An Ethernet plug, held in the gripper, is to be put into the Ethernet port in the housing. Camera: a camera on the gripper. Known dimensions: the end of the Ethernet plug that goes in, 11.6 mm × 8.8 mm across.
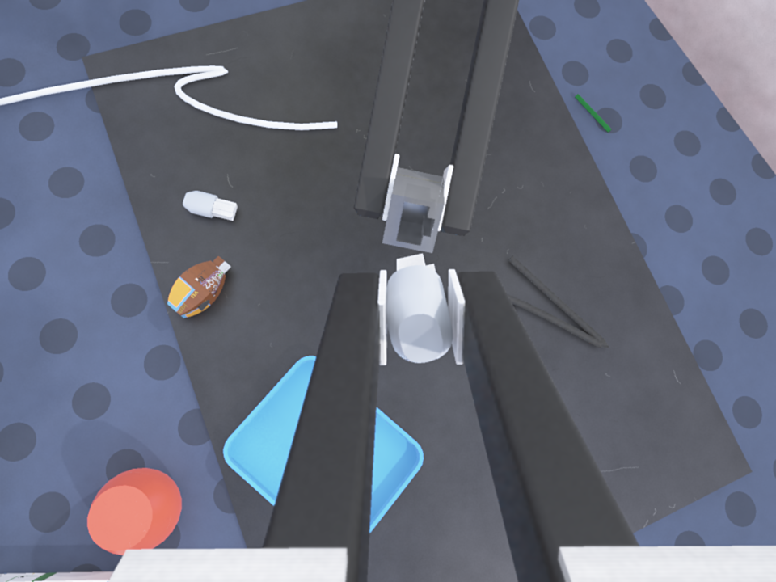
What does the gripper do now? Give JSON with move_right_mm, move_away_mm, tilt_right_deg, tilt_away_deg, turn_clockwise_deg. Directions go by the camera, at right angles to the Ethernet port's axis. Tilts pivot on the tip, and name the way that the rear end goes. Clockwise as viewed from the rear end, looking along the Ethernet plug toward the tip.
{"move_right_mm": -1.7, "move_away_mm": -4.8, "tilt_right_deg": -3, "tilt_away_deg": 10, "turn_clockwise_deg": 24}

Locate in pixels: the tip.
(414, 277)

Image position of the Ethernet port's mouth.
(412, 224)

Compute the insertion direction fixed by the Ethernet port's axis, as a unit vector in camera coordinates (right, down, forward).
[0.08, -0.51, 0.86]

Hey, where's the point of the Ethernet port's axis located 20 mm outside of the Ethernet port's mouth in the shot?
(409, 256)

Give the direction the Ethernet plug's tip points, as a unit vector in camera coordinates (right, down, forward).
[0.01, -0.35, 0.94]

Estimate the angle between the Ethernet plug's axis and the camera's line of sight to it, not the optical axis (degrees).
19°

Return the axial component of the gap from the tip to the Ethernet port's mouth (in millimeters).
22 mm

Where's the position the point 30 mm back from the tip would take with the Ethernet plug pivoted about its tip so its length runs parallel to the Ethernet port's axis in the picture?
(409, 347)

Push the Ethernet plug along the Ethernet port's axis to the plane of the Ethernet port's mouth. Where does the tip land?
(417, 239)

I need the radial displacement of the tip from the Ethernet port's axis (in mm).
5 mm
